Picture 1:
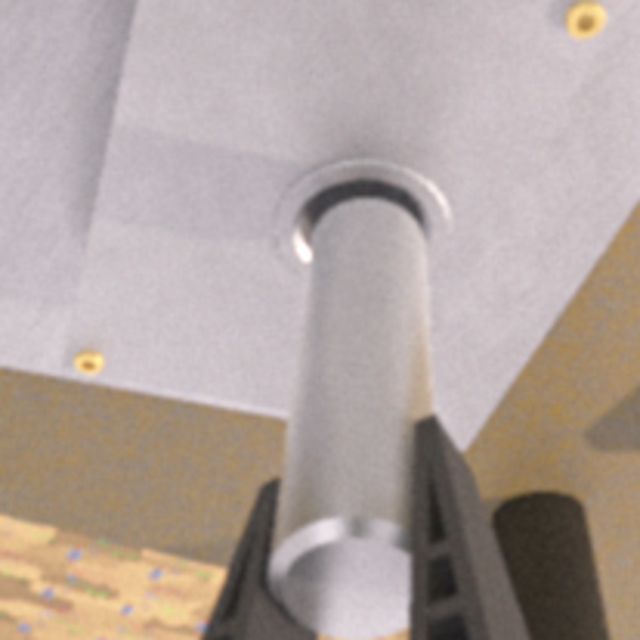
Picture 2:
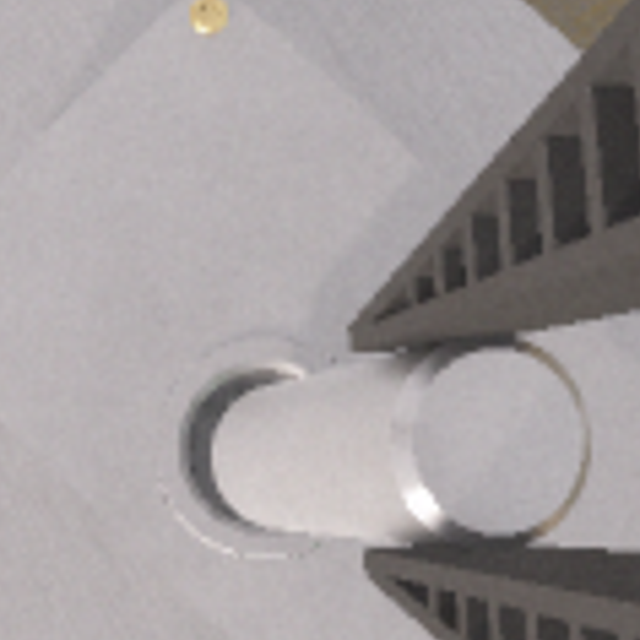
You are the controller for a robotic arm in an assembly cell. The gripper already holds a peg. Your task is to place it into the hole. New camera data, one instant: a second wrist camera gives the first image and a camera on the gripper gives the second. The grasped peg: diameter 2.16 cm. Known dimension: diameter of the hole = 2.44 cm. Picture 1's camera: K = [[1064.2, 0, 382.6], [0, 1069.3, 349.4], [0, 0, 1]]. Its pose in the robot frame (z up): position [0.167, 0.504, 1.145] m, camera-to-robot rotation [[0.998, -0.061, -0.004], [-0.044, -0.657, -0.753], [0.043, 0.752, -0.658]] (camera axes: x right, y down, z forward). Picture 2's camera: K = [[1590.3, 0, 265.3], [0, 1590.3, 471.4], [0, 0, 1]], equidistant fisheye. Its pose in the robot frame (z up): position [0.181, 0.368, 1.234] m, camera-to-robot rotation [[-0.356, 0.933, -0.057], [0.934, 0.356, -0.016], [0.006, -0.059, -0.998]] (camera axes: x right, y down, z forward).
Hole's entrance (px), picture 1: x=362, y=232
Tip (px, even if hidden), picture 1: x=368, y=245
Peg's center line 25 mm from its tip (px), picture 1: x=365, y=319
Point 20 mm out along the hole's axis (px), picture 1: x=365, y=306
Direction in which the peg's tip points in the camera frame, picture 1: [0.01, -0.58, 0.82]
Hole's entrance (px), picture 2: x=265, y=447
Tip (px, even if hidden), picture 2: x=279, y=456
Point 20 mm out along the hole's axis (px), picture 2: x=266, y=436
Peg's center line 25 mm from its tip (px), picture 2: x=326, y=453
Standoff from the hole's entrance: 7 mm
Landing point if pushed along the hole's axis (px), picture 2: x=279, y=459
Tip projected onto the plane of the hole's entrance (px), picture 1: x=366, y=221
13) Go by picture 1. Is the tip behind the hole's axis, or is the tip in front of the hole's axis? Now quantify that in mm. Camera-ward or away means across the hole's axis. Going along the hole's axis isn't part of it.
3 mm in front
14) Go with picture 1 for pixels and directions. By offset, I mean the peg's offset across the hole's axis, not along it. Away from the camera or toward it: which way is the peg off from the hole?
toward
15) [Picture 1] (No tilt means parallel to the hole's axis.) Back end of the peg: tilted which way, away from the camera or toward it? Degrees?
Toward the camera, 14°
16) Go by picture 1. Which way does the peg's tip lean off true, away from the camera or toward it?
Away
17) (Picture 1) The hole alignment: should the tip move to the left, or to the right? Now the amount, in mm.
1 mm left
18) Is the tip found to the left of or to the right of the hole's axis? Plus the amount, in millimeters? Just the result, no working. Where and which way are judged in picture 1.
1 mm right
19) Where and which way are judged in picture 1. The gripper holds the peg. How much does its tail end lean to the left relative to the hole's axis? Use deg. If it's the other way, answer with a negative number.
3
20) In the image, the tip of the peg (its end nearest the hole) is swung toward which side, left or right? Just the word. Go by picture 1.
right
